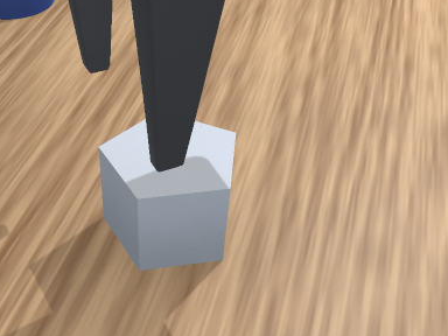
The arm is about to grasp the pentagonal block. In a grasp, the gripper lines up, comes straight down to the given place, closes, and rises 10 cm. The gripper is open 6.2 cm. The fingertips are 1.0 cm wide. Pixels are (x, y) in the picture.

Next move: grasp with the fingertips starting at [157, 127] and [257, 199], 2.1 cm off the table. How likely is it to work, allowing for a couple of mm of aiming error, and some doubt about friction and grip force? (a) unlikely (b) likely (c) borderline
a
